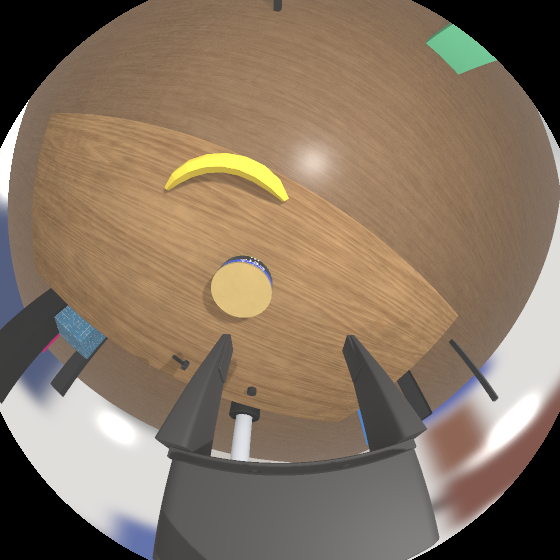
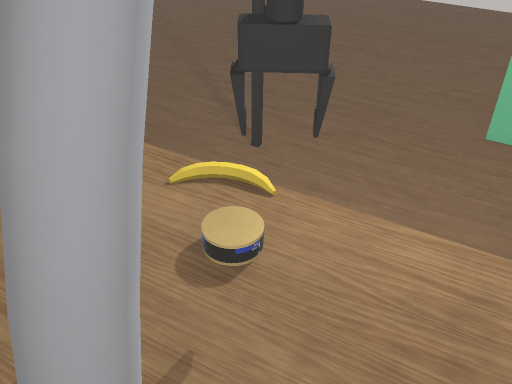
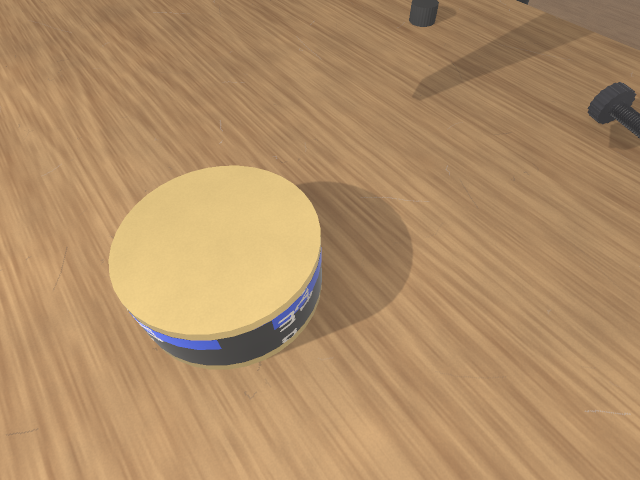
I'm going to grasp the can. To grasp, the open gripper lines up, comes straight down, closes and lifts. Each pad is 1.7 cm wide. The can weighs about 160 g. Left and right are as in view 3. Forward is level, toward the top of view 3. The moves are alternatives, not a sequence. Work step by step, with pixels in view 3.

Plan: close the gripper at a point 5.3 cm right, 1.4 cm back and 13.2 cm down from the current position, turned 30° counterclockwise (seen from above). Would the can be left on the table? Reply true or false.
Open fingertips: (80, 283) and (289, 266)
Their height above the table: 2.8 cm
Way in: a finger hits the can at (293, 273).
Answer: true

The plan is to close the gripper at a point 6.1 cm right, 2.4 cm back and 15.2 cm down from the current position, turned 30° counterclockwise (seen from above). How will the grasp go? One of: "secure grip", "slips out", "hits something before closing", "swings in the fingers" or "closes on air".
Open fingertips: (114, 330) and (310, 313)
Their height above the table: 0.8 cm
Way in: a finger hits the can at (312, 270).
Answer: hits something before closing
